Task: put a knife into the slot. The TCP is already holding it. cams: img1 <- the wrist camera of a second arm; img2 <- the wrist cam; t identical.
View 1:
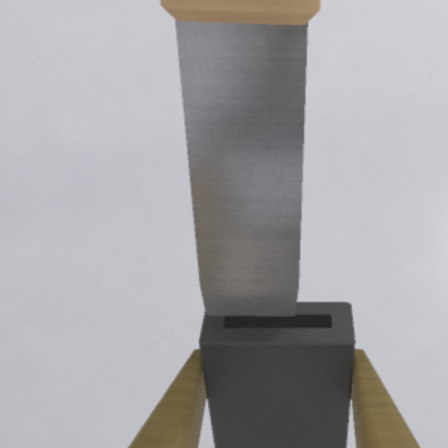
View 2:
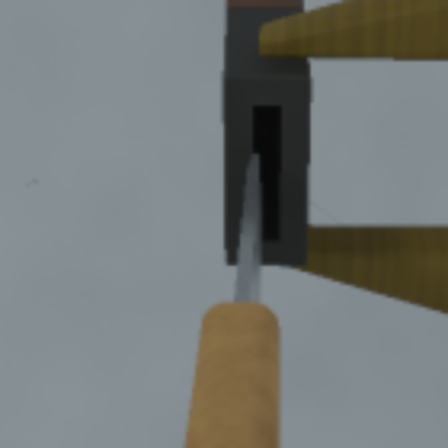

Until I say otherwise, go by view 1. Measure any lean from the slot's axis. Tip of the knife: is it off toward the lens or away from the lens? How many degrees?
Toward the lens, 2°

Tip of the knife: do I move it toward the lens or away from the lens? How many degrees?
Away from the lens, 2°

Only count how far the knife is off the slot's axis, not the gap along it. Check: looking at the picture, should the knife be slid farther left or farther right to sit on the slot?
Farther right

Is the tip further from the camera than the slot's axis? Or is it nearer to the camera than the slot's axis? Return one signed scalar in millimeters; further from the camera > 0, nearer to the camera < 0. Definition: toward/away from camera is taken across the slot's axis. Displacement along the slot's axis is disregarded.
2.2

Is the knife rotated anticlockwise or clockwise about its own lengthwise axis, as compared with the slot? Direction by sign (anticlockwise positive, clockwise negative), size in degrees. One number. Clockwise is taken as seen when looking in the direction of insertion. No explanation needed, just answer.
1
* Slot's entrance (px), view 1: [277, 321]
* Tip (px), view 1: [250, 314]
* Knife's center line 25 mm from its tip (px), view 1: [247, 209]
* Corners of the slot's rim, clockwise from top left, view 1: [225, 314], [331, 314], [332, 328], [222, 328]
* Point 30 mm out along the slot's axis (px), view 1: [273, 194]
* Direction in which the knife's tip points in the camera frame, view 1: [-0.03, 0.80, 0.61]
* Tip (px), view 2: [255, 211]
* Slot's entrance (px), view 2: [266, 175]
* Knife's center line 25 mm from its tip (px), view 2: [250, 274]
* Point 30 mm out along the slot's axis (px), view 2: [268, 256]
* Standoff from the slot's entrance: 0.4 mm
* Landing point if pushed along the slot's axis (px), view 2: [255, 209]
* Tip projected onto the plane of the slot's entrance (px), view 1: [250, 316]

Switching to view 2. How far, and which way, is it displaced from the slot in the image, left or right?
1.8 mm left

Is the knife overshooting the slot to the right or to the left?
left
